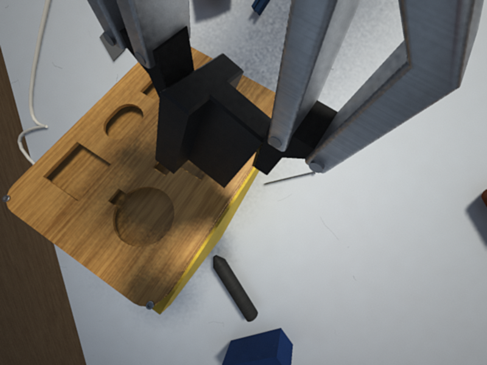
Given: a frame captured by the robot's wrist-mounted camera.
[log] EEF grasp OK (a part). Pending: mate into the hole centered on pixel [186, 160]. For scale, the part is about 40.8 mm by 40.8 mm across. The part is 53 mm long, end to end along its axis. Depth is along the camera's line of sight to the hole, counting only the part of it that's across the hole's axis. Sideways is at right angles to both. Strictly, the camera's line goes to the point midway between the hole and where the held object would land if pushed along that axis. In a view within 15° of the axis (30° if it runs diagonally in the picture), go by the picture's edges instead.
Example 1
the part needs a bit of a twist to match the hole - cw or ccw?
ccw
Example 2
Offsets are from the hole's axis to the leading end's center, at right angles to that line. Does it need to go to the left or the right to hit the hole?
left
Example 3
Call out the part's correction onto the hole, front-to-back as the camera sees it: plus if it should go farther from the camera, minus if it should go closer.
+28 mm
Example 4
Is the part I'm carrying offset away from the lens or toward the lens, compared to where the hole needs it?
It's offset toward the lens.
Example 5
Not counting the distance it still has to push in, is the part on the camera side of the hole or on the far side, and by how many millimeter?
On the camera side, 28 mm.
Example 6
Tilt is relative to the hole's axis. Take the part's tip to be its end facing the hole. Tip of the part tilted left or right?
Left
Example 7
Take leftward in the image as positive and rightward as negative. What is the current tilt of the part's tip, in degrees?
22°
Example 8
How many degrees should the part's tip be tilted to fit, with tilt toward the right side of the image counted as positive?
22°
